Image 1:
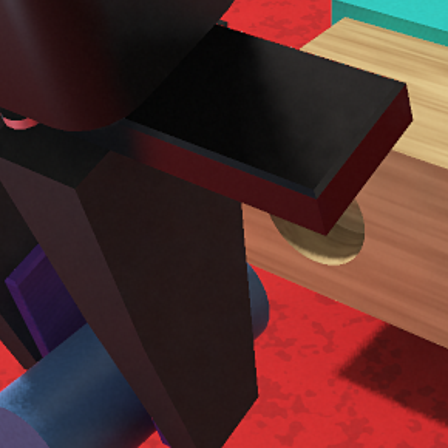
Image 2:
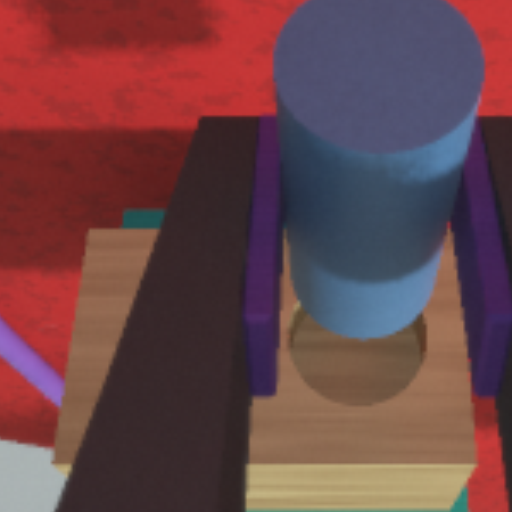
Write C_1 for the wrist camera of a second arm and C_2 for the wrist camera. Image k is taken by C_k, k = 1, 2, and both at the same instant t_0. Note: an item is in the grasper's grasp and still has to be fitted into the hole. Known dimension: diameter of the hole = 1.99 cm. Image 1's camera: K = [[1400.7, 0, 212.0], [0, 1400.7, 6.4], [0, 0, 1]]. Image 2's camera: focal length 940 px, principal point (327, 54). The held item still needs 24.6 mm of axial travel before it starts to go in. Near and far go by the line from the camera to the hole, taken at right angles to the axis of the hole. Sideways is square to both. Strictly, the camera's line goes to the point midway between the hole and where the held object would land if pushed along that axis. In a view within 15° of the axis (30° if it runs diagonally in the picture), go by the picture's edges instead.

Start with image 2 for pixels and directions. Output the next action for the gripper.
It's lined up and straight, so guide it straight in.
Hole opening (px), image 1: (313, 211)
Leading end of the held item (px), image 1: (222, 289)
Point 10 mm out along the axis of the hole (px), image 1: (278, 242)
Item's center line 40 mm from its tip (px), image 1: (39, 446)
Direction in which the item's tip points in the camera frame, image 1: [0.61, -0.38, 0.69]
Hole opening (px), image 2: (357, 334)
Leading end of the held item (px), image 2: (362, 266)
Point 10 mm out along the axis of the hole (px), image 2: (359, 309)
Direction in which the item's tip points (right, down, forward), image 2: [0.00, 0.58, 0.82]
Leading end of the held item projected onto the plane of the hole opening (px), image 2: (357, 334)
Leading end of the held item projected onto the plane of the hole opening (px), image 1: (313, 211)
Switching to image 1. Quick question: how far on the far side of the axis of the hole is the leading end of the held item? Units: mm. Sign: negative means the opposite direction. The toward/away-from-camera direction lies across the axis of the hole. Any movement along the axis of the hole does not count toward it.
0.0
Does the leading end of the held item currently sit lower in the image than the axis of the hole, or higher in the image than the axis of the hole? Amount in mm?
0.0 mm
